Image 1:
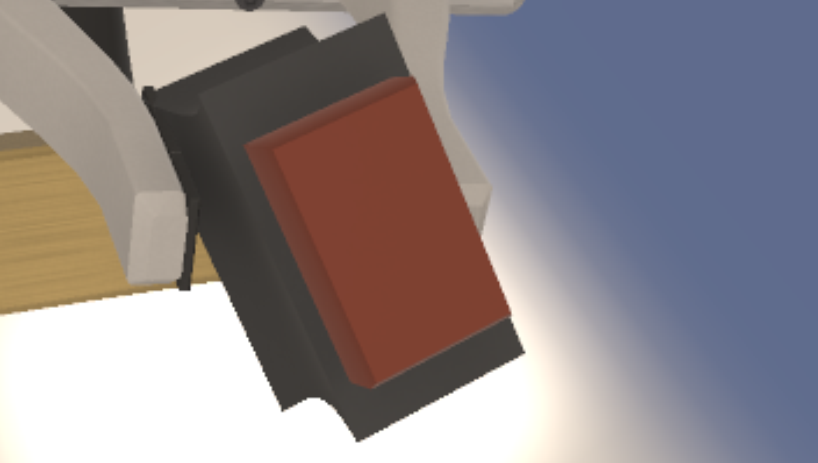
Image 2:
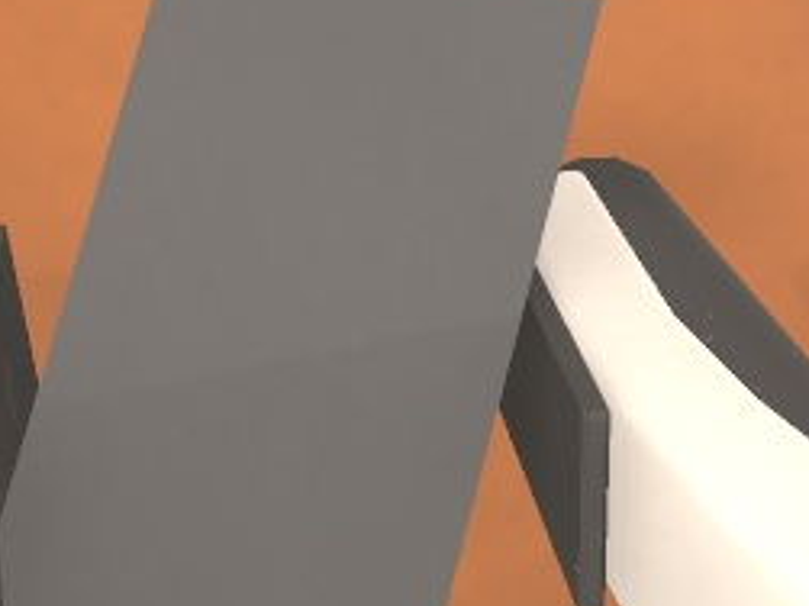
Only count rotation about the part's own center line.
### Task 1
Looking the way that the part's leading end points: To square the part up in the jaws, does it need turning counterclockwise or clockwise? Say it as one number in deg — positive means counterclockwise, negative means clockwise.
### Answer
23

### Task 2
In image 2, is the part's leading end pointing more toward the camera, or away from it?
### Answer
Away

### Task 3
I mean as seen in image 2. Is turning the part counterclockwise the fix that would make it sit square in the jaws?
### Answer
Yes

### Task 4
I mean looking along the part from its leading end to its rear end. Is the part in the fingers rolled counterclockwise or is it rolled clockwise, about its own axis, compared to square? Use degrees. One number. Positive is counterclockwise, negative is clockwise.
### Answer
23

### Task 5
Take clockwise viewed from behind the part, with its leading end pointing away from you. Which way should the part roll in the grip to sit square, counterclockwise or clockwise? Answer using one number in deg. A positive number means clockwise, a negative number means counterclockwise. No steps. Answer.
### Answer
-23
